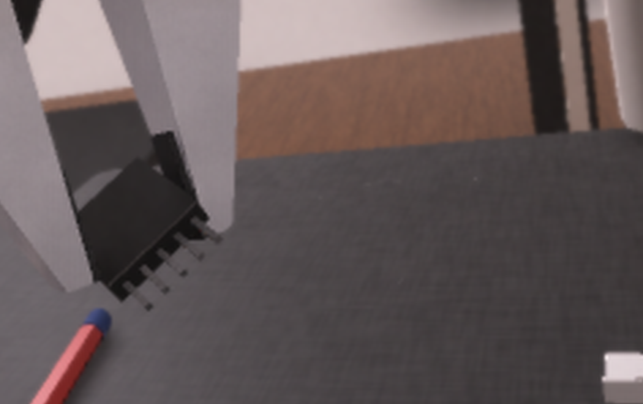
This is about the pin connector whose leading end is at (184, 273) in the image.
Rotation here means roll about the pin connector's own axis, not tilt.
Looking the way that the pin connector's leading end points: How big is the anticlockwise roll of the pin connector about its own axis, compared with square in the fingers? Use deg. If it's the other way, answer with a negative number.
-27
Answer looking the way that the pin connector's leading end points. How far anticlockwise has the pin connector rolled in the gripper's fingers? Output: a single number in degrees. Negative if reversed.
-27
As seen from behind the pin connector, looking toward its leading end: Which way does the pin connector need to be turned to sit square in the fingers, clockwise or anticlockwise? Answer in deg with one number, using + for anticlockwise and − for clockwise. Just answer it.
+27
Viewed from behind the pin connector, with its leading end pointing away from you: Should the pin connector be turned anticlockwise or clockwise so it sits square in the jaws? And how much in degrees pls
27 degrees anticlockwise
